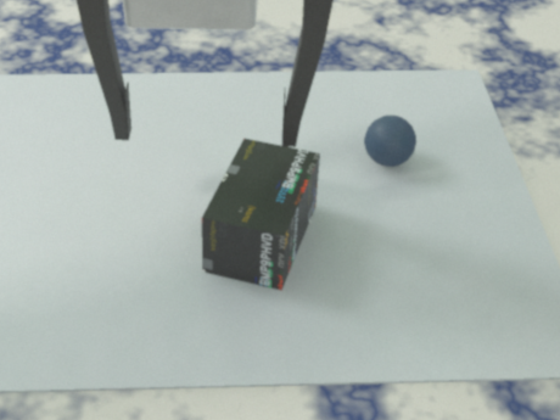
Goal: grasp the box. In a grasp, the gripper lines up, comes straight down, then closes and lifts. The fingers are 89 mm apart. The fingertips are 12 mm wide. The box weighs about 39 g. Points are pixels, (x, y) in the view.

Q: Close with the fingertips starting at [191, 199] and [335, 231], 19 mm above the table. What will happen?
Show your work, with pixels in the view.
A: Way in: clear.
The fingers overlap it by 23 mm from their tips.
Width at the pads: 47 mm
Once gripped, the pads press on it head-on.
Weight: about 39 g
Center of mass: [262, 211], 1 mm horizontally from the middle of where it's gripped
The pads can hold that.
Answer: It's held firmly, and lifts cleanly.
